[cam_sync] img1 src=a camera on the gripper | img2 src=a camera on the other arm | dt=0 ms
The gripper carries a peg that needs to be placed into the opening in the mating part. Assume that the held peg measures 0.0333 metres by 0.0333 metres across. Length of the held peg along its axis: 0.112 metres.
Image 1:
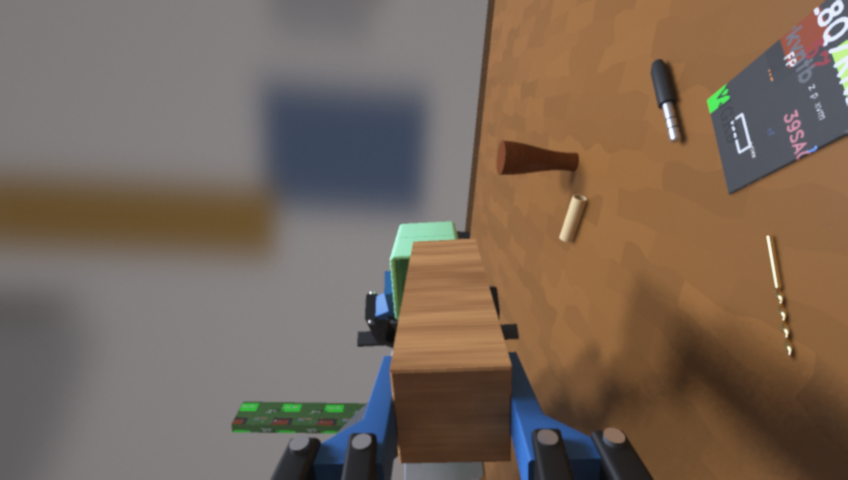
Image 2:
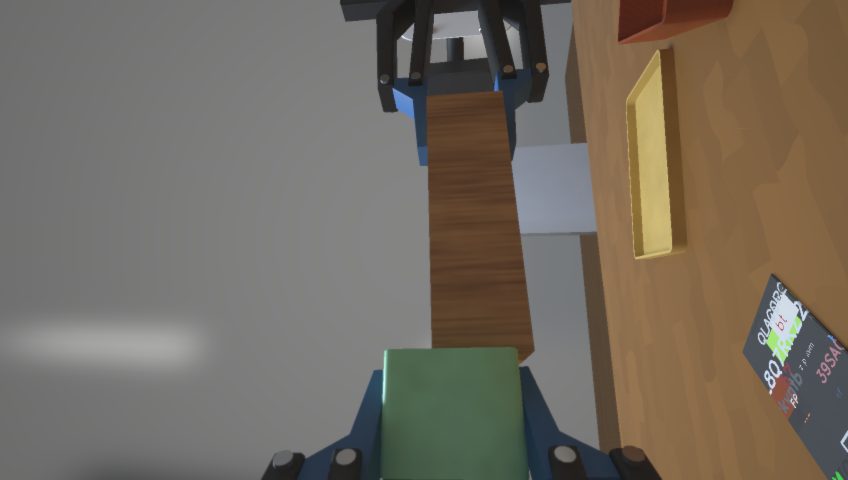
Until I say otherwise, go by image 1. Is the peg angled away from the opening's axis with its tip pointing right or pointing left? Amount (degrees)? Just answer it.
1° right
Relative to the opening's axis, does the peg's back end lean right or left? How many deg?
1° left
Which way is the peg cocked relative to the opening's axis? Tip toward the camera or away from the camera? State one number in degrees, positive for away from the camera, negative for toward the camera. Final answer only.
-1
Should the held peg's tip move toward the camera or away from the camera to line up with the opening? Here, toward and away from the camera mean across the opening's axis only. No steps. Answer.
Away
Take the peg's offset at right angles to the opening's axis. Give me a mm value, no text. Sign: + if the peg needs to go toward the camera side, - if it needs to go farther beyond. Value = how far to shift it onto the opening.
-12
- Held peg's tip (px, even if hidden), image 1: (445, 268)
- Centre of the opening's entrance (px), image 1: (427, 287)
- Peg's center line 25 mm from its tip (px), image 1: (446, 287)
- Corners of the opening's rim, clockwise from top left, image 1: (393, 260), (457, 257), (460, 314), (399, 317)
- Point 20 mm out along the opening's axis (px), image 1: (427, 304)
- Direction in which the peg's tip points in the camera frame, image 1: [0.03, -0.32, 0.95]
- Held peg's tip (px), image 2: (480, 360)
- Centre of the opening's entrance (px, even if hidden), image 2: (451, 358)
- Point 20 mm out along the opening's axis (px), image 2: (449, 300)
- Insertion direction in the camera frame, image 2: [0.00, 0.91, -0.42]
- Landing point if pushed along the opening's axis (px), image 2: (480, 362)
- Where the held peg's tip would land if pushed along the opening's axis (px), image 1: (445, 267)
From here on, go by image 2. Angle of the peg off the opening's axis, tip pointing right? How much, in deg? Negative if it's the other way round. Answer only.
1
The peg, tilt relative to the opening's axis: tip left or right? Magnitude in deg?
1° right
